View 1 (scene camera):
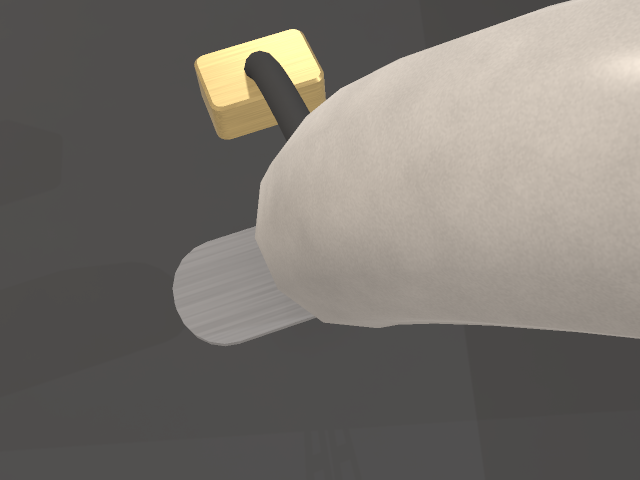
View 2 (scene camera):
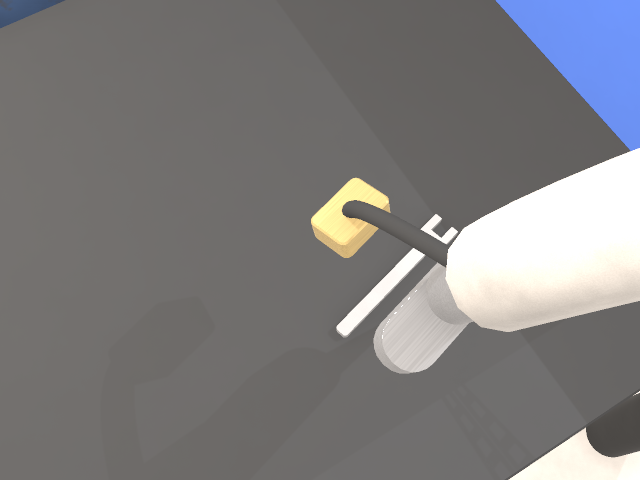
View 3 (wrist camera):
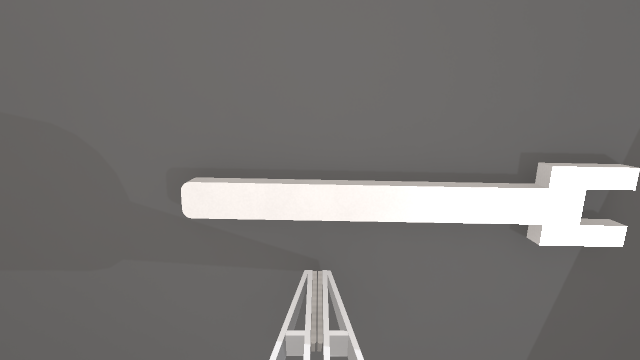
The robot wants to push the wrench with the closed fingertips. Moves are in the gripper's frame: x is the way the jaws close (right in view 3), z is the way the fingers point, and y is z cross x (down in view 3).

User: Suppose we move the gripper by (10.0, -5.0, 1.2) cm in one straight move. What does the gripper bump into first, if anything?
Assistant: The wrench
